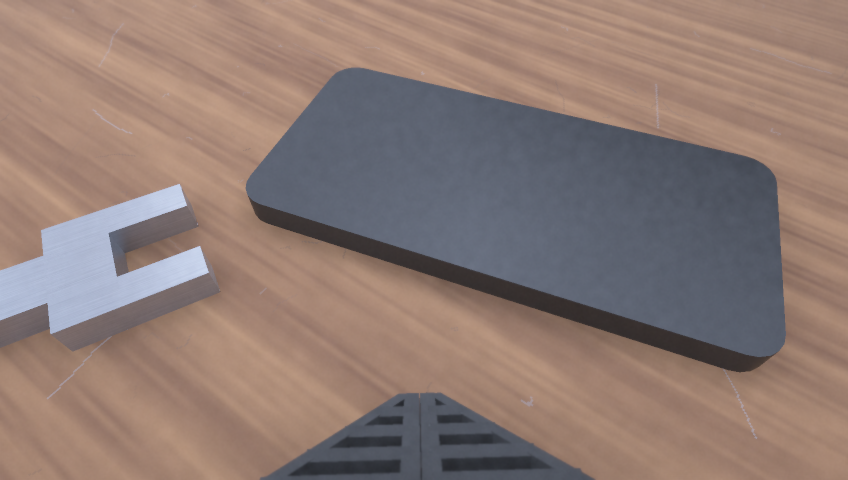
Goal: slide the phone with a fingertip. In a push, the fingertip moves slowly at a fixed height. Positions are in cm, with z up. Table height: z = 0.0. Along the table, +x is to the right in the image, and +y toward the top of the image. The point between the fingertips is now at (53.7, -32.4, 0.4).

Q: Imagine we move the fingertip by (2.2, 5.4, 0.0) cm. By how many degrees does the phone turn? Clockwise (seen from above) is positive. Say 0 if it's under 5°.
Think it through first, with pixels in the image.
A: The push goes from (419, 410) to (495, 227).
In the image, it goes mostly up.
The center of mass is at (509, 189).
The push's line passes through the center of mass.
Pushing up, through the center of mass, slides it with almost no turn.
Answer: 0

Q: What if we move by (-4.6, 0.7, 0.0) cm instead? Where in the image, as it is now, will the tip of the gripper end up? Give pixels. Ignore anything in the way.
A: (226, 379)
